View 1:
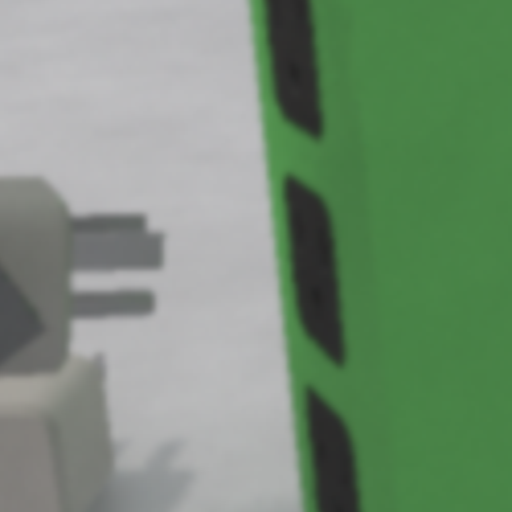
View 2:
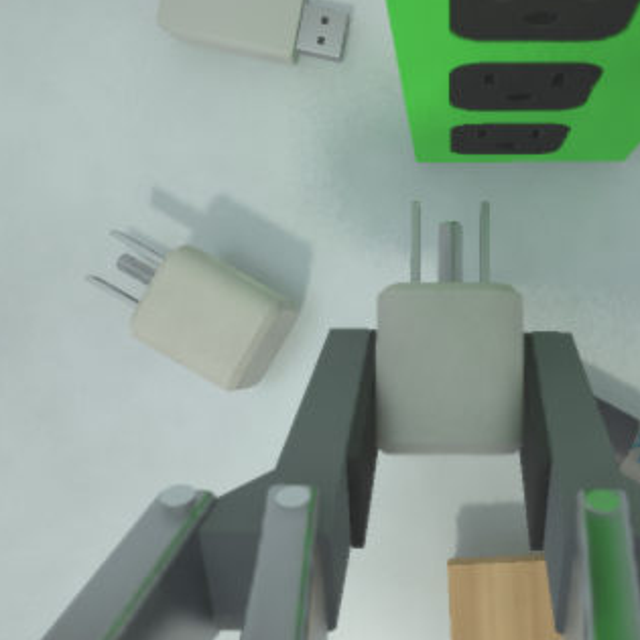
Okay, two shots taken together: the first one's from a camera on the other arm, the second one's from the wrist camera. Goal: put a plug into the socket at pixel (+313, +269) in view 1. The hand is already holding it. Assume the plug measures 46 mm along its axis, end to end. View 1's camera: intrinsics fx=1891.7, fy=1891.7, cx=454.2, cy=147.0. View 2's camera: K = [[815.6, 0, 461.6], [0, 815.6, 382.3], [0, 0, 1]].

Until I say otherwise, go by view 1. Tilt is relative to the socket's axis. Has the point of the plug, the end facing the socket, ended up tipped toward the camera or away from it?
Away from it
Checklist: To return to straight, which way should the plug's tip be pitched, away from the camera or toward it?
The tip should be pitched 2.2° toward the camera.
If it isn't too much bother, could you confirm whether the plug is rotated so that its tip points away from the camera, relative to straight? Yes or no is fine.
Yes
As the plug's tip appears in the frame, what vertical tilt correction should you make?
Tip tilted up
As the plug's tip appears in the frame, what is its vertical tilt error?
Tip tilted down
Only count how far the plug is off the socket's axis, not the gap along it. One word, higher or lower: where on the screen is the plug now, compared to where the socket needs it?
higher
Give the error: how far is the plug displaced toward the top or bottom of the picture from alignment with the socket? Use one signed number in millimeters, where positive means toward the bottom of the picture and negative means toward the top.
-5.2 mm
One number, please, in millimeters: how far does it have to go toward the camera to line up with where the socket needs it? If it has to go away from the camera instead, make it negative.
+13.0 mm
